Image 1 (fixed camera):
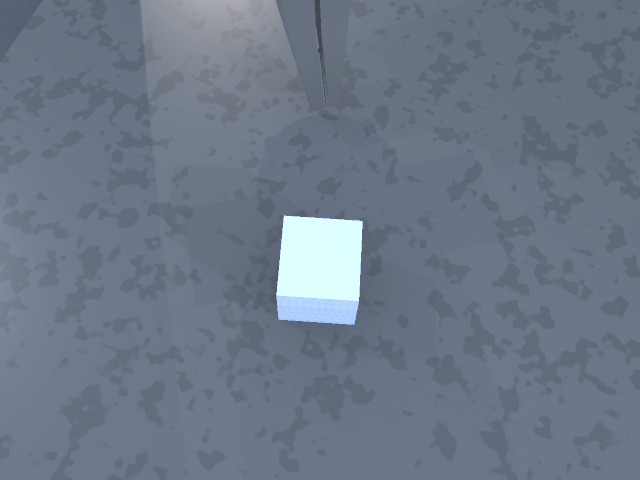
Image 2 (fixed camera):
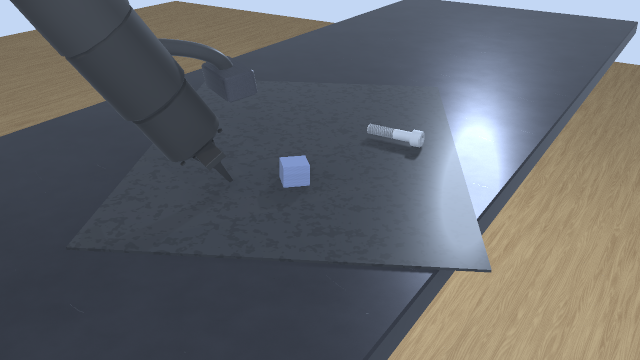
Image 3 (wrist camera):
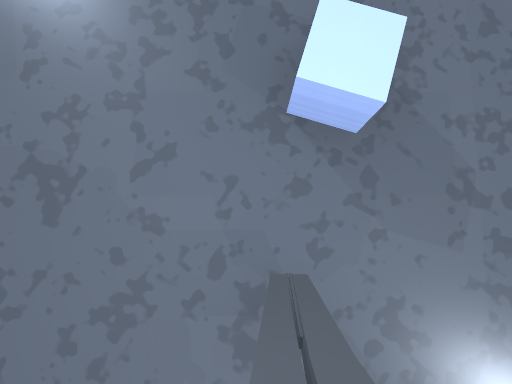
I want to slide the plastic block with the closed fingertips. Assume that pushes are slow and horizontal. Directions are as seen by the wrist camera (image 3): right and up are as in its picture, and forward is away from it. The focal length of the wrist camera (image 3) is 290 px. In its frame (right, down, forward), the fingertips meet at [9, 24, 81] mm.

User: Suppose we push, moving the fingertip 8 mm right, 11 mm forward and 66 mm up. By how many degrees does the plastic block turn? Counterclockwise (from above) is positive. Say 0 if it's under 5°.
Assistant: -30

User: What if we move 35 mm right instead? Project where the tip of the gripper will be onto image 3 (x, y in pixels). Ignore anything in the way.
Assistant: [412, 278]

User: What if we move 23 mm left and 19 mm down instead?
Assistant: [204, 347]
